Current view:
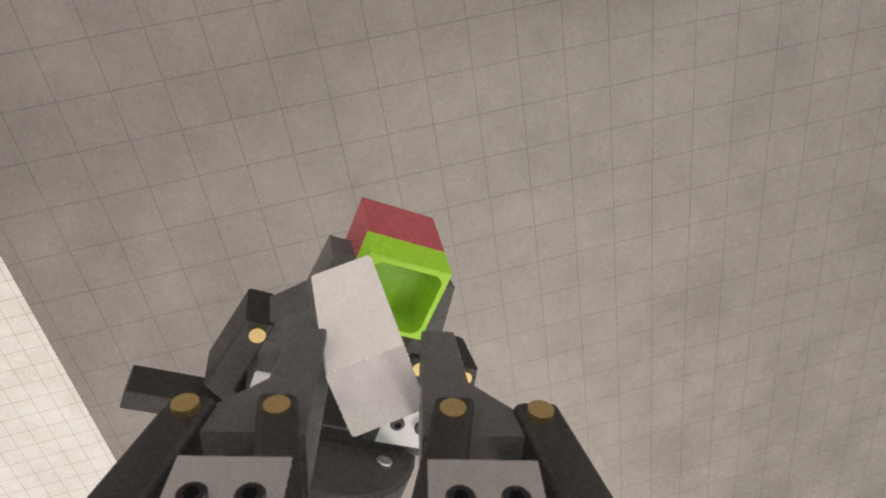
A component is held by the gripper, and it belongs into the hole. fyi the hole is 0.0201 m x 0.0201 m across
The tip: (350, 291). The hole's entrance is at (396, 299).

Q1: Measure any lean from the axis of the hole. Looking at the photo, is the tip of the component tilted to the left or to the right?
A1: To the left.
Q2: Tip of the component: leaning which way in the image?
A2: Left
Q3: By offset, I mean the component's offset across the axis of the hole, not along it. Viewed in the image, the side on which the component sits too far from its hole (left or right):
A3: Left
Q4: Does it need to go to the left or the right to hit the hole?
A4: right
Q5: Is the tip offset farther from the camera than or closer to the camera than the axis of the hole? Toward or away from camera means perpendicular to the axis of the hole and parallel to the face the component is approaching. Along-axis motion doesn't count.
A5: Closer
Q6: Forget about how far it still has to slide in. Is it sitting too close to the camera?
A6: Yes
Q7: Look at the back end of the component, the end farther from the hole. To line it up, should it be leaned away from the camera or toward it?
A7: Away
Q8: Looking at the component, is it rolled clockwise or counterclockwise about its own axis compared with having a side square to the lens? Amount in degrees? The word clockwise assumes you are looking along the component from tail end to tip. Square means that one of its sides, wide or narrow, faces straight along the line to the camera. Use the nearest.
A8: Counterclockwise, 6 degrees
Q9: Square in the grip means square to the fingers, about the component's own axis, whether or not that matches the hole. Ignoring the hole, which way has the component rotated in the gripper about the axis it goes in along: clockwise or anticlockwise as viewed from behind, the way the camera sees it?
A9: anticlockwise
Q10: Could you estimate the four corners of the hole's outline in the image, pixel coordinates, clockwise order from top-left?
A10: (374, 259), (445, 278), (417, 335), (349, 319)
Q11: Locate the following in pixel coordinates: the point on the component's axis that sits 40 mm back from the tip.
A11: (372, 373)
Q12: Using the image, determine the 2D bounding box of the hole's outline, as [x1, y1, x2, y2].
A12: [349, 259, 445, 335]
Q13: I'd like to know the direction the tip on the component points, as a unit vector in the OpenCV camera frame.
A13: [-0.24, -0.36, 0.90]
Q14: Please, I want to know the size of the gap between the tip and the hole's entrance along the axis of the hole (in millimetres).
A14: 3.1 mm
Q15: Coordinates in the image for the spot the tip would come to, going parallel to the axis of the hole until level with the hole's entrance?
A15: (349, 284)
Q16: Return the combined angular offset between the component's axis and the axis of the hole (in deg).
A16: 10 degrees
